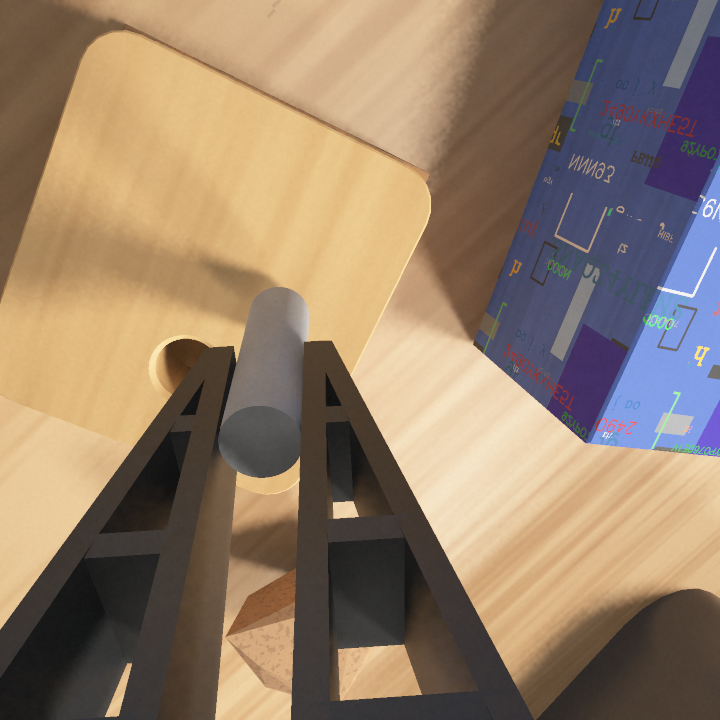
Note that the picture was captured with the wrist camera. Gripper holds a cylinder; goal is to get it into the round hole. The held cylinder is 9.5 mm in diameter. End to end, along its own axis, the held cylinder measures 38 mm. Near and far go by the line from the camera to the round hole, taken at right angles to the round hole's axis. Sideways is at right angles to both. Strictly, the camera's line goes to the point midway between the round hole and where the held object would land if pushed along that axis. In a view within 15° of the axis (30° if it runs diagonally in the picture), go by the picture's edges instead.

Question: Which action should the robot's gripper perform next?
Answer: Swing the cylinder's rear end 6 deg closer to the camera, pivoting on its tip. Shift the cylinder 11 mm left and 15 mm farther from the camera. Then guide it straight in.
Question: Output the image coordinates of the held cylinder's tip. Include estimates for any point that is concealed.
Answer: (279, 314)
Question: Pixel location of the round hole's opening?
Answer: (186, 370)
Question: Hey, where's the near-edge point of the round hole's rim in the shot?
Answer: (196, 342)
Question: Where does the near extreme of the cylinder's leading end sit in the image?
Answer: (288, 288)
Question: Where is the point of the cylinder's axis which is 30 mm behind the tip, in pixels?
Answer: (266, 406)
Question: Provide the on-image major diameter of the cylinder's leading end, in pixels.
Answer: 59 px
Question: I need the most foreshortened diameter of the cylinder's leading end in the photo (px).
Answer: 54 px
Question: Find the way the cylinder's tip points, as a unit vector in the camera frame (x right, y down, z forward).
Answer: [-0.04, -0.43, 0.90]
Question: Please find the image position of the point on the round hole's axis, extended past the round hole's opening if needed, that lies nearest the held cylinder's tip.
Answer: (184, 377)
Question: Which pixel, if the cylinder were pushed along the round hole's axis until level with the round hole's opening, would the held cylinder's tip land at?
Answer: (280, 309)
